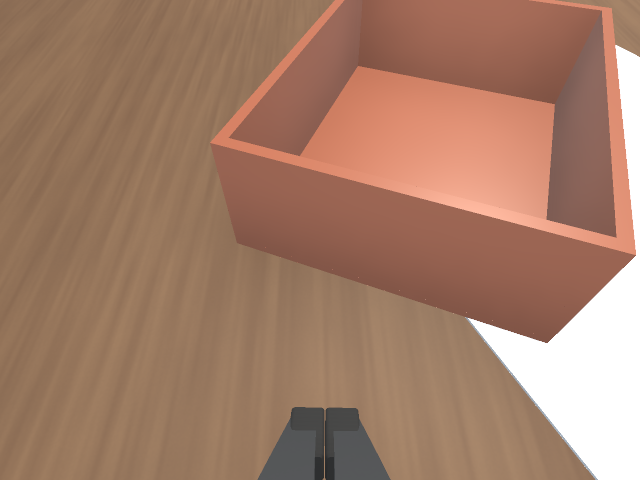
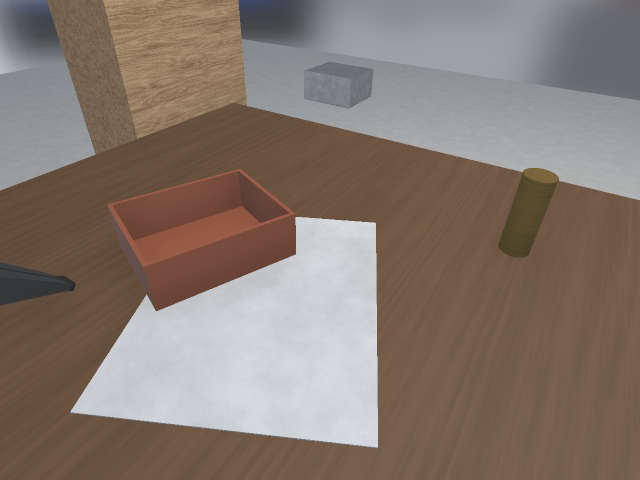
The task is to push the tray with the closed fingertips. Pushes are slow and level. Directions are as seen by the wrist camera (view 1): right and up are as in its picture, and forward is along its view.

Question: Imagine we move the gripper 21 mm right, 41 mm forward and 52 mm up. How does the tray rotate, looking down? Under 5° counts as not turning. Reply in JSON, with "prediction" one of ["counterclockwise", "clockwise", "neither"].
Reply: {"prediction": "neither"}

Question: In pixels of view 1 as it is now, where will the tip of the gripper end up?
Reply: [383, 221]
